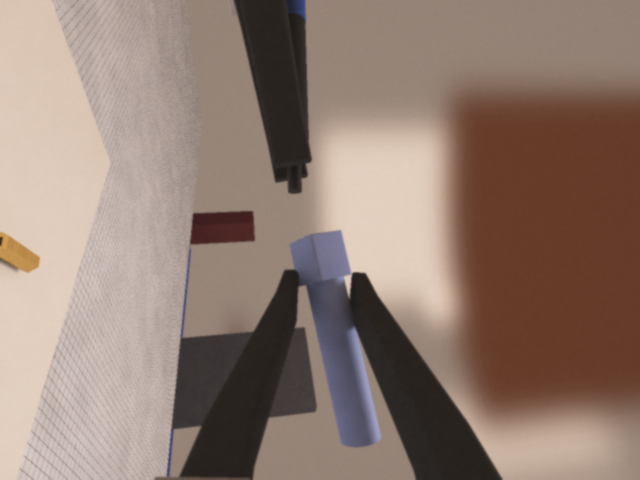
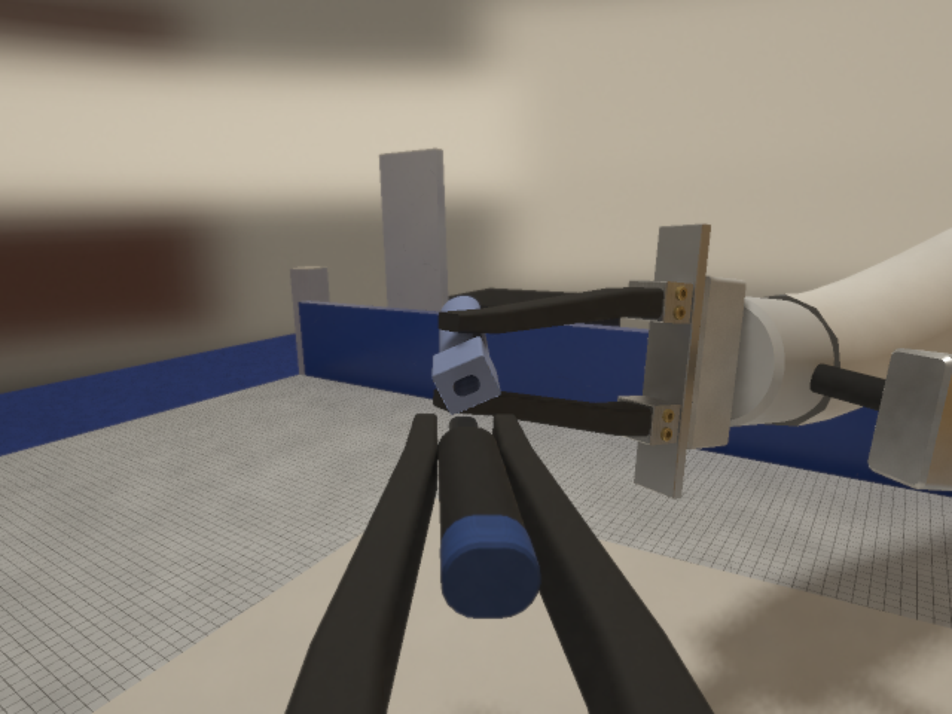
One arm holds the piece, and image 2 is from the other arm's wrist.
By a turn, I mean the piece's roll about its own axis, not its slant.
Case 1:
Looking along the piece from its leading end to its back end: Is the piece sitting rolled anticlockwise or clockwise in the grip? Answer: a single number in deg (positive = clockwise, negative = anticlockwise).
-29

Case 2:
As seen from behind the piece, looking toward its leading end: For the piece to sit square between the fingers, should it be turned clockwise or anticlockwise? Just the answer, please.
anticlockwise

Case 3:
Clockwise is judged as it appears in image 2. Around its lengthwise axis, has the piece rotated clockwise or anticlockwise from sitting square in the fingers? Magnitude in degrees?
anticlockwise, 29 degrees

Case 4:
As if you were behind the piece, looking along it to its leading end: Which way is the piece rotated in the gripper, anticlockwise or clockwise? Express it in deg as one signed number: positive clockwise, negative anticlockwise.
29
